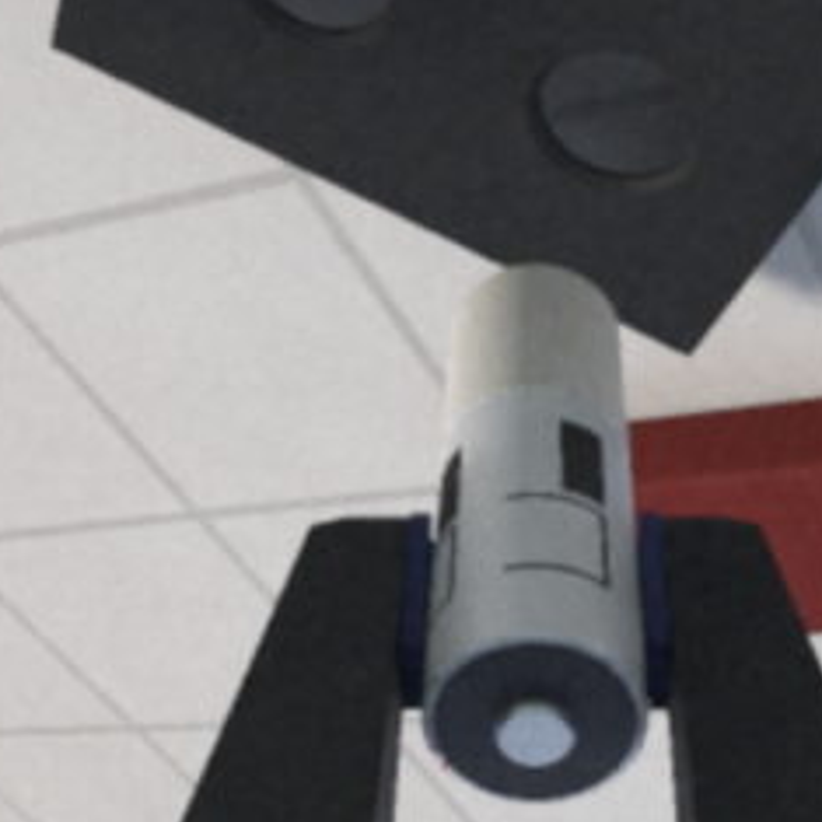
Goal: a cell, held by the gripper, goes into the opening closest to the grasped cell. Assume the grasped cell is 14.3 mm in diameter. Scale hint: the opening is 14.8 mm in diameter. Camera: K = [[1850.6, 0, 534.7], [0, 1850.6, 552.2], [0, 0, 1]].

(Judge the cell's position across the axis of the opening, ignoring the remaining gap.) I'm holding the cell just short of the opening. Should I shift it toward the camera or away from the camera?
I should shift it toward the camera.
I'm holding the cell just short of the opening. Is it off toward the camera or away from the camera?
It's off away from the camera.
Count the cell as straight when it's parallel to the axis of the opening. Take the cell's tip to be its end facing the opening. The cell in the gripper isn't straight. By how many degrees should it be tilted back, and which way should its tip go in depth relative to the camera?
23°, tip toward the camera
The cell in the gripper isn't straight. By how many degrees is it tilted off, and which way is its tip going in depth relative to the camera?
23°, tip away from the camera
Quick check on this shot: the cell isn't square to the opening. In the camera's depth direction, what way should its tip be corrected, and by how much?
Toward the camera, 23°
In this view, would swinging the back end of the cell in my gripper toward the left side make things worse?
No
